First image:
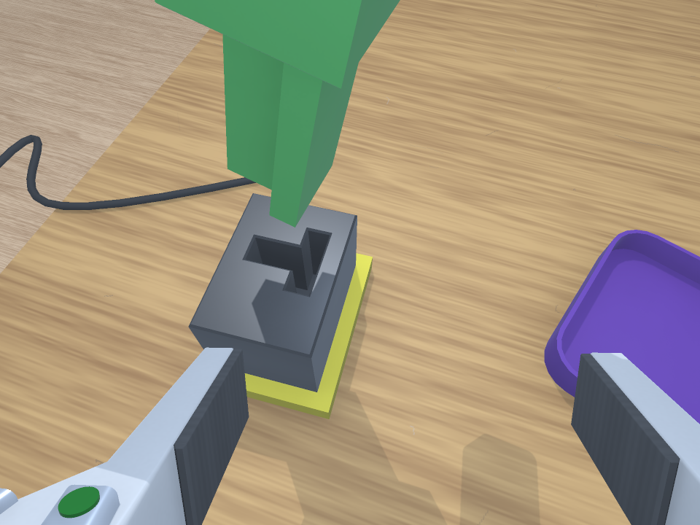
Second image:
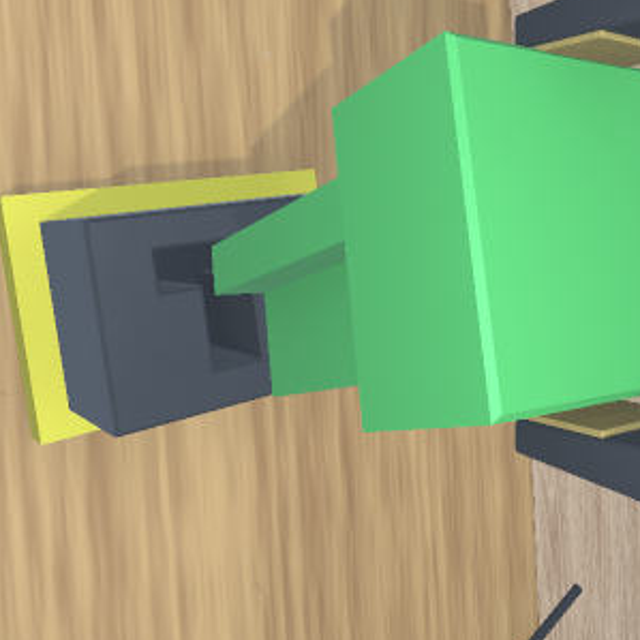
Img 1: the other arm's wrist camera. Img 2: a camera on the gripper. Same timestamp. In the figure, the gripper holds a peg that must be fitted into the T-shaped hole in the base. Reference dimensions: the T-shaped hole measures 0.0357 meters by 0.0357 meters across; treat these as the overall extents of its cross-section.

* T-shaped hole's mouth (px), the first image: (284, 255)
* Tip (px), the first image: (274, 178)
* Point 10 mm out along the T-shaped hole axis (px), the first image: (282, 243)
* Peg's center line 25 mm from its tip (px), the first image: (279, 135)
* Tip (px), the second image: (291, 319)
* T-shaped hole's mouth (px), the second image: (231, 302)
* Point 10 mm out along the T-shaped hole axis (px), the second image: (245, 305)
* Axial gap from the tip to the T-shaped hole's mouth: 49.8 mm
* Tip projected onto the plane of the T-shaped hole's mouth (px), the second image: (213, 306)
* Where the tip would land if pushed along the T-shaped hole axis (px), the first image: (287, 247)
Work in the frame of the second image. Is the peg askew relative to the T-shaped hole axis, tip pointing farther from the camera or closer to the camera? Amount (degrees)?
4° farther
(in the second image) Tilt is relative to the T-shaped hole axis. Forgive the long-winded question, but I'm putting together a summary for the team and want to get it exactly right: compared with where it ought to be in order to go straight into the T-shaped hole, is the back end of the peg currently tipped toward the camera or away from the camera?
Toward
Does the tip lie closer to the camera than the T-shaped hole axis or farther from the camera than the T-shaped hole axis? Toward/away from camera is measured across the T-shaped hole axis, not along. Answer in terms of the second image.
Closer
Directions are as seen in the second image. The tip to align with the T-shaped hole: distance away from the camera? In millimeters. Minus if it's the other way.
+4.6
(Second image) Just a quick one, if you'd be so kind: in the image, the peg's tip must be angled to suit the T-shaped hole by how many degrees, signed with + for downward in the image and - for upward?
-11°
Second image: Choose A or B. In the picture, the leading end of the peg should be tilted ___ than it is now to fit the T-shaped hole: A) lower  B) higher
B
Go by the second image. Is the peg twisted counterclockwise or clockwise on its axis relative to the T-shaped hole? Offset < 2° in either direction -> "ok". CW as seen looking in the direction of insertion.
Clockwise
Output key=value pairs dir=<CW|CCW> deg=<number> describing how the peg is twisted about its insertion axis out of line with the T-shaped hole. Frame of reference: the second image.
dir=CW deg=8
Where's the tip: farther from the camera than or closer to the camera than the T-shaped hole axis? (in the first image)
Farther
